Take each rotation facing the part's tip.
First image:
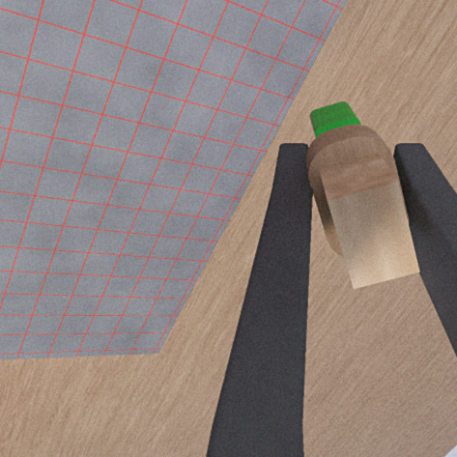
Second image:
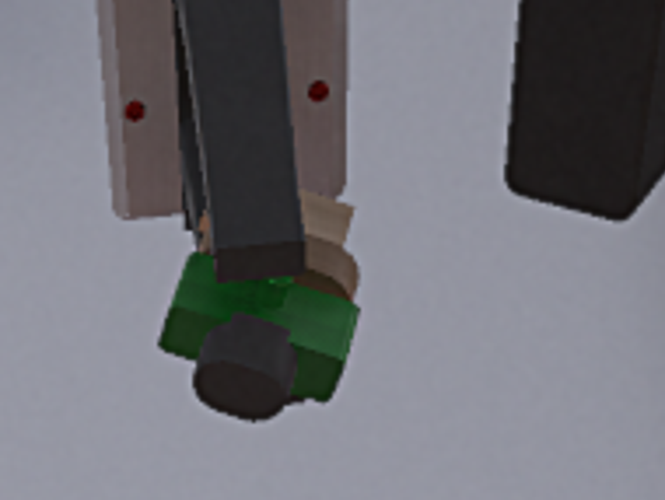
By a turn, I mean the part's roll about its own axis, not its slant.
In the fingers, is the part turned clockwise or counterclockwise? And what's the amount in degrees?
Clockwise, 17 degrees
